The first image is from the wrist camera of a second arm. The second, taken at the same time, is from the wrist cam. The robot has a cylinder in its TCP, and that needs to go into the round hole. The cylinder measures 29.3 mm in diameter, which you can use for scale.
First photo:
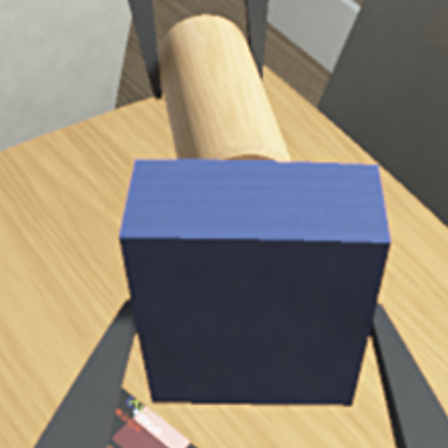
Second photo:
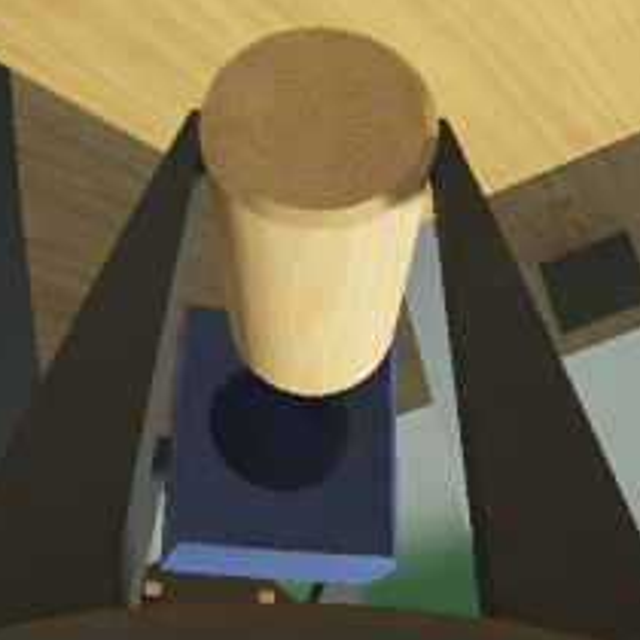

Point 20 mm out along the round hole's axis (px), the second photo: (303, 389)
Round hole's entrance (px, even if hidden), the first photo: (243, 257)
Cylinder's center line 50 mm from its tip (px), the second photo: (316, 186)
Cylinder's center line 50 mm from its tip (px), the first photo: (209, 82)
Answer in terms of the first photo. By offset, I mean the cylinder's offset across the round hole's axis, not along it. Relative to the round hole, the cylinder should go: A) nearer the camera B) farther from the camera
A
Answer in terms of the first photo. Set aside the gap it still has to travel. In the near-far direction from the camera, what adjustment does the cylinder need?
Move it nearer the camera.
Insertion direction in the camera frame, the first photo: [0.01, 0.81, -0.59]
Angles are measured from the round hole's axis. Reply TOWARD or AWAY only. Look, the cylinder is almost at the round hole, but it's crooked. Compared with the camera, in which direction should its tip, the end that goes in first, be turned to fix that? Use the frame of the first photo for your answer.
TOWARD
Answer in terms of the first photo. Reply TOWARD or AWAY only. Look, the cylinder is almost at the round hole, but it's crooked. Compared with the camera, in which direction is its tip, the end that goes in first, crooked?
AWAY
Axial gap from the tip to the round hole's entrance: 32 mm
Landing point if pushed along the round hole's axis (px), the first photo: (237, 284)
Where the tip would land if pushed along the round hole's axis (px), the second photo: (275, 379)
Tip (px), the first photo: (241, 192)
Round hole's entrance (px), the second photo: (280, 421)
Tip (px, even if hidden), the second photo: (312, 319)
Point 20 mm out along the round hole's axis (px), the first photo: (246, 196)
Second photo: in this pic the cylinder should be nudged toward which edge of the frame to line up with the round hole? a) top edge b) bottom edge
b
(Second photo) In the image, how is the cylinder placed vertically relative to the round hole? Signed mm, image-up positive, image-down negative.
+9 mm
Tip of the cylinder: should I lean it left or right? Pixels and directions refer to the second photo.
Left.
